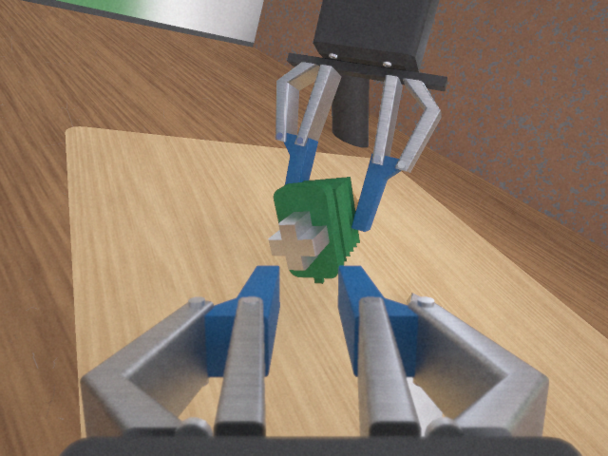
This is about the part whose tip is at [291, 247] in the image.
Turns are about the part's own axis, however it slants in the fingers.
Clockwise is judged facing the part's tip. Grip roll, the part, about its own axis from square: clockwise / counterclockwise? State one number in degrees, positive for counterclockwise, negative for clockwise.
19
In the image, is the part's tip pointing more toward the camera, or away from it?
Toward
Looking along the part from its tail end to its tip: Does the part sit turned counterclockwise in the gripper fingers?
No
